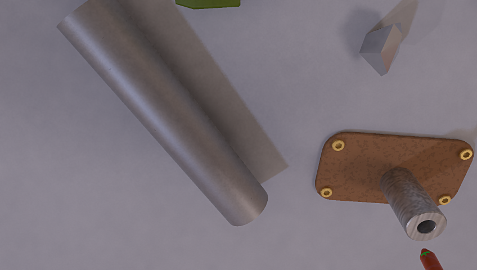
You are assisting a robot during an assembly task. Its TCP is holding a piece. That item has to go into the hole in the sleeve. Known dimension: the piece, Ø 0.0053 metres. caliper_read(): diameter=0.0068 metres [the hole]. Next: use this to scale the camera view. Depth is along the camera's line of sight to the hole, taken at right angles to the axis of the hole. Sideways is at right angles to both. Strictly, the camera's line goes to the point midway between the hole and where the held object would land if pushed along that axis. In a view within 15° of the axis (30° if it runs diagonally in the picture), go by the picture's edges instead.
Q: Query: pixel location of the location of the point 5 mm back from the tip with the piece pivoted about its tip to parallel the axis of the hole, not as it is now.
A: (430, 260)
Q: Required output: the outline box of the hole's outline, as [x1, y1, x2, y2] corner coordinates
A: [417, 220, 435, 233]
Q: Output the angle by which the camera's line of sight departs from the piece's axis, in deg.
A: 51°
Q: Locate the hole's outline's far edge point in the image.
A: (429, 232)
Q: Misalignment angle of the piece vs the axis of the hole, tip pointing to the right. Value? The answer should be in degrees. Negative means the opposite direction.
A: 3
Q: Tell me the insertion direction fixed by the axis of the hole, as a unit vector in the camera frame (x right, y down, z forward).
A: [0.00, -0.48, 0.88]
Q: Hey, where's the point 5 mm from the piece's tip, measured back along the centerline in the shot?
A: (429, 260)
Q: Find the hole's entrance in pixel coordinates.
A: (426, 227)
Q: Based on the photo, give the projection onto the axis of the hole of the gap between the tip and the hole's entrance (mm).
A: 9 mm
